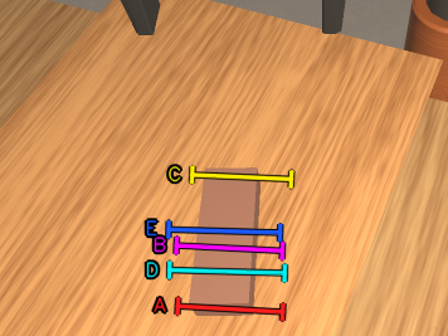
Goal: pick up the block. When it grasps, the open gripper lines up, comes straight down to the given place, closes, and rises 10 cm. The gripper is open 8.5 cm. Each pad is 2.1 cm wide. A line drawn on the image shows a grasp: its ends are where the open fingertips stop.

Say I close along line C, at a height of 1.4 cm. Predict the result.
It's held firmly, and lifts cleanly.
